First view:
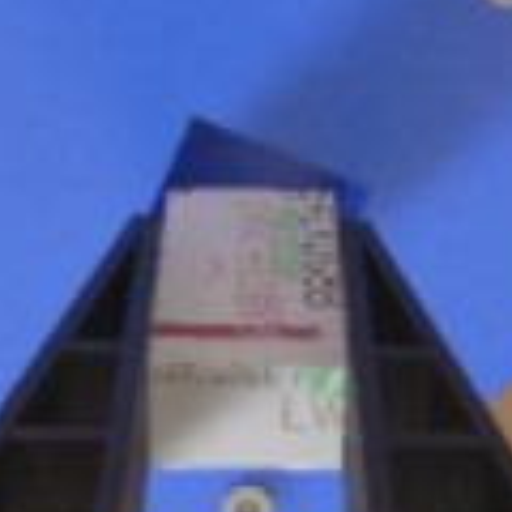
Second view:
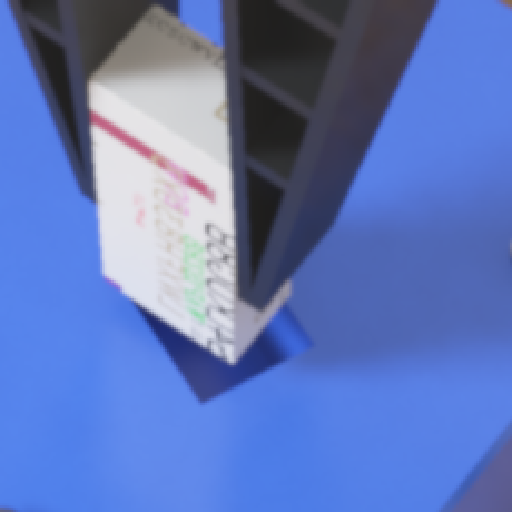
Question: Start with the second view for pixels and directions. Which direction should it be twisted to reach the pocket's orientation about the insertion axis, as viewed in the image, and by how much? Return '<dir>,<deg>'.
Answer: clockwise,23
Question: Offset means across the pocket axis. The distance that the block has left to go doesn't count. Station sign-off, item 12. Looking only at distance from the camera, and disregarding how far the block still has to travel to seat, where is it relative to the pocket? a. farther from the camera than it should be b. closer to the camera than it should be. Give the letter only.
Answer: b
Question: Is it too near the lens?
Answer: Yes
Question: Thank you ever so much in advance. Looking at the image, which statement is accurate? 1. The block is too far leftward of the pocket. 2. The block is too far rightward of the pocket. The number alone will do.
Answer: 1
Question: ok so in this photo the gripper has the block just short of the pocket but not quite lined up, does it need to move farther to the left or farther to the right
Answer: farther to the right
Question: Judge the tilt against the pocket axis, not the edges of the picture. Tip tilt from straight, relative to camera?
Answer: 2° away from the camera.
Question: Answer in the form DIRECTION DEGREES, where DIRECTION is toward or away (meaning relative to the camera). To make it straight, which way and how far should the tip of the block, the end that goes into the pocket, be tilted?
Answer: toward 2
